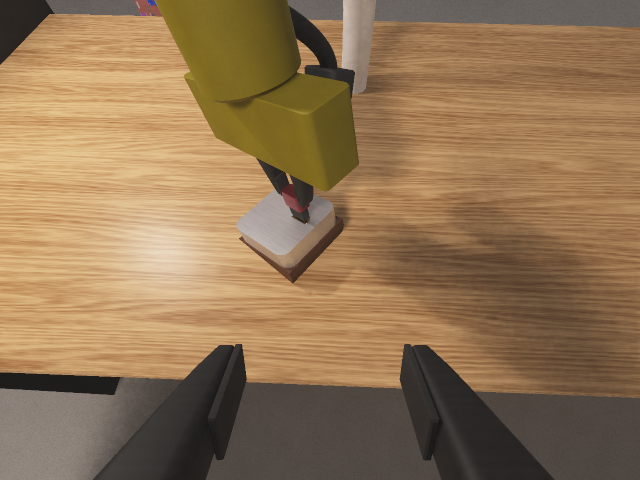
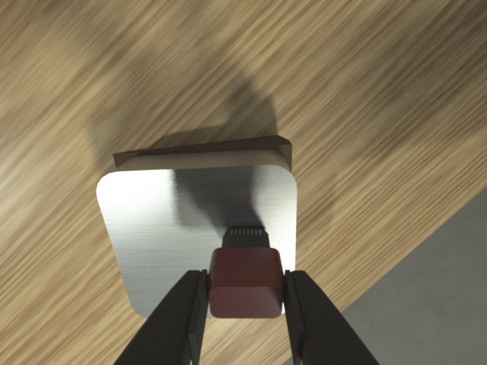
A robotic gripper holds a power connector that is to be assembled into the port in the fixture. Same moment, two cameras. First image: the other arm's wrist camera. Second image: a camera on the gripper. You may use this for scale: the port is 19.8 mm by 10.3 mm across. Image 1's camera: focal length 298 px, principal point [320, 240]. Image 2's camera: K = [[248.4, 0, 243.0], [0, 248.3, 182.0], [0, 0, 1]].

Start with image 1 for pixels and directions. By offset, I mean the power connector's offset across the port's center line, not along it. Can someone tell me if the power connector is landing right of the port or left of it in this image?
It's landing right of it.

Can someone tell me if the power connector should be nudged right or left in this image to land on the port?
It should be nudged left.

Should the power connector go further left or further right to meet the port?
left

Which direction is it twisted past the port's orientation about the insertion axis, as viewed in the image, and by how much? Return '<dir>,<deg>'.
clockwise,3
